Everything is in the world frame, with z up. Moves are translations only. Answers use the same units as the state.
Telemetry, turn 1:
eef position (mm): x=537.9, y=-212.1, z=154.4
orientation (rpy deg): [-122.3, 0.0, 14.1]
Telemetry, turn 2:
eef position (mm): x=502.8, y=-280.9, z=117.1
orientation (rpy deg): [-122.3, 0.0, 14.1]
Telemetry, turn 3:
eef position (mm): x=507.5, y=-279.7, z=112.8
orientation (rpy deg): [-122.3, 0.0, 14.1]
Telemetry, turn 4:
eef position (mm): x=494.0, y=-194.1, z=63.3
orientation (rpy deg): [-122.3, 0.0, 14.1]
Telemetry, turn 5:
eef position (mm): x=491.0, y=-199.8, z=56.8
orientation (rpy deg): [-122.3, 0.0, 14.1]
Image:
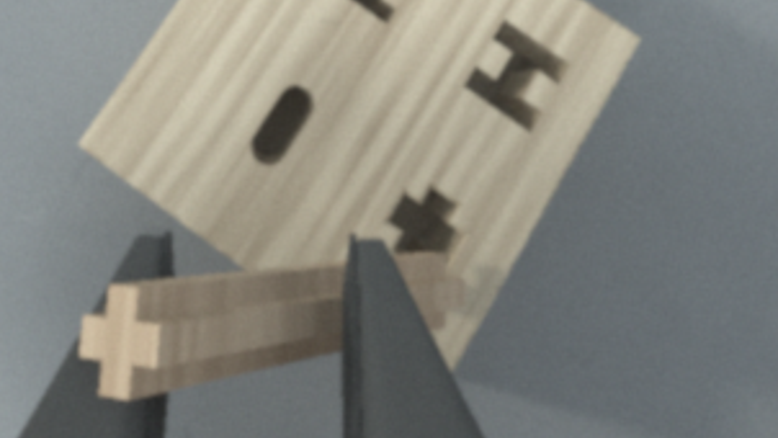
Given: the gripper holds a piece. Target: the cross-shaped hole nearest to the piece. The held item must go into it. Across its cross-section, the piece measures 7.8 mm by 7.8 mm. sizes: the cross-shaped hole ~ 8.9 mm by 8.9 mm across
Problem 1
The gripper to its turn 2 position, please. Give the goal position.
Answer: x=502.8, y=-280.9, z=117.1
